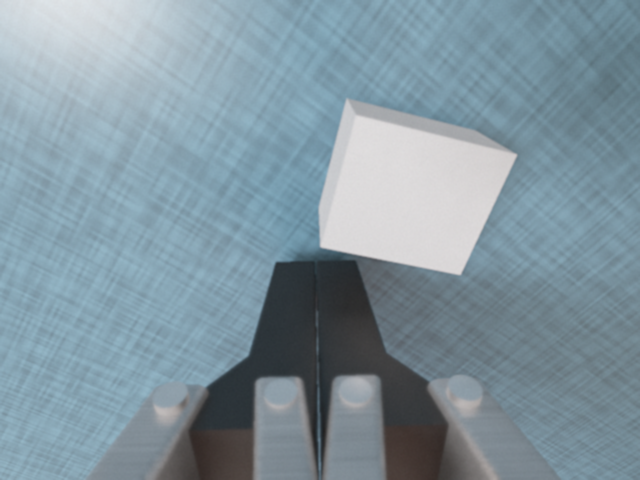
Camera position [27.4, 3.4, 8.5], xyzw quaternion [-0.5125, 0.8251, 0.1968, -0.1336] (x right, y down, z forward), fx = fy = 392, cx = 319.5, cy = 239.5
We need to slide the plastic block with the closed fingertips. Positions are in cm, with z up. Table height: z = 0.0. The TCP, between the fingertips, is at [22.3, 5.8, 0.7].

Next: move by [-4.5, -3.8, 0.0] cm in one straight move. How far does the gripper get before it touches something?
All the way
